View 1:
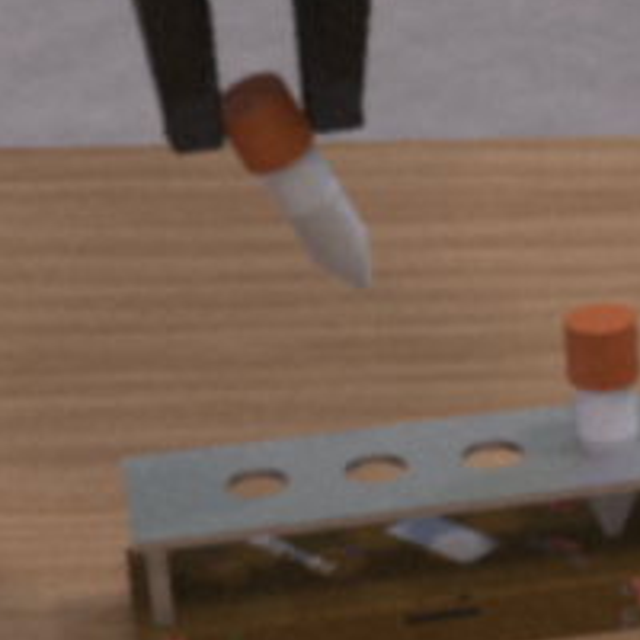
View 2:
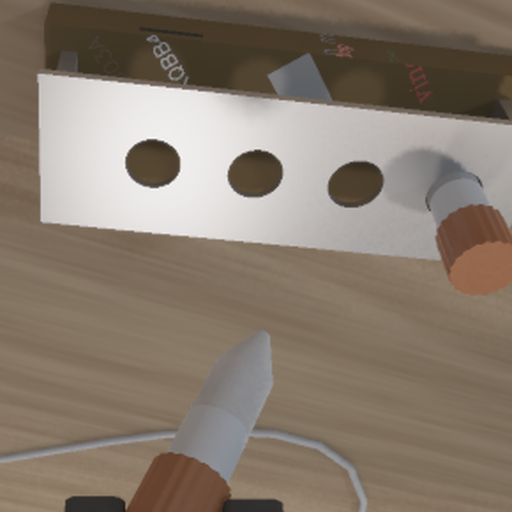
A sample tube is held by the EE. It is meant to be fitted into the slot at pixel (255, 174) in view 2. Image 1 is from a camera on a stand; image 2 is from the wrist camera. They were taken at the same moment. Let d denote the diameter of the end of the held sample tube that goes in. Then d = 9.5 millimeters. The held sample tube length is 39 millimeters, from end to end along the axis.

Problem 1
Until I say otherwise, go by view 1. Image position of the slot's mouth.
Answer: (375, 468)
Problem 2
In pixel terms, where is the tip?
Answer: (364, 286)
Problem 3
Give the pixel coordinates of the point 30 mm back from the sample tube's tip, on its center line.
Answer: (275, 141)
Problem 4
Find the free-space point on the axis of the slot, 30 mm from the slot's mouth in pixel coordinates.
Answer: (359, 299)
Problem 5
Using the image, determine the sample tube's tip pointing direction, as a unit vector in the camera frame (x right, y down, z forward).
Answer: [0.36, 0.71, 0.60]
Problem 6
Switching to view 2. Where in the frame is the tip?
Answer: (262, 335)
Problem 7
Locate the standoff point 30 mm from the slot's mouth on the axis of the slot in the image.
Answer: (266, 279)
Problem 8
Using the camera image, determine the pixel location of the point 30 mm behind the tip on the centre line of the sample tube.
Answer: (187, 487)
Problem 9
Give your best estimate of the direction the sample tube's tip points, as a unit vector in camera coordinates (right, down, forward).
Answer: [0.42, -0.72, 0.56]
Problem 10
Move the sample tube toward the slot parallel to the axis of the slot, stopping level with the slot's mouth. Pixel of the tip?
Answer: (250, 206)
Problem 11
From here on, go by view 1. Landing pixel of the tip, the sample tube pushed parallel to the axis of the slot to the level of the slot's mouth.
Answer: (382, 487)
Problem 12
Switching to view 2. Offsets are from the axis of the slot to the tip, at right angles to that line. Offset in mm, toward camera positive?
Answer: -7 mm
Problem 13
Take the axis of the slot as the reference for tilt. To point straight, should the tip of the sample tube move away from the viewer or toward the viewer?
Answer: away
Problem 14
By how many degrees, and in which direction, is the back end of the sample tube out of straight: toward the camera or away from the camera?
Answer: 2°, away from the camera
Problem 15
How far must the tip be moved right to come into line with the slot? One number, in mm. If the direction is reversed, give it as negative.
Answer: 2
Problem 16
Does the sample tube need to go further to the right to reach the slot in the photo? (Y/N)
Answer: Y
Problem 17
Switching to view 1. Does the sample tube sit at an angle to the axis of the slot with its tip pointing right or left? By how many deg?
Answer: right, 22°
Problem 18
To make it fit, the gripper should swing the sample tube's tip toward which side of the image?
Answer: Left
